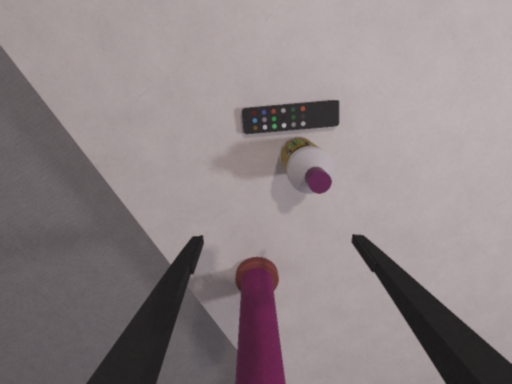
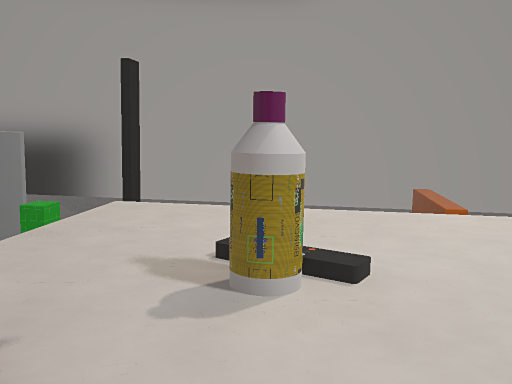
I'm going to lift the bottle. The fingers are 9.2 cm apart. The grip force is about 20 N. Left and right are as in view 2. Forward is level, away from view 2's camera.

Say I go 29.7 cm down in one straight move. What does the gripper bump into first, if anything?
The bottle
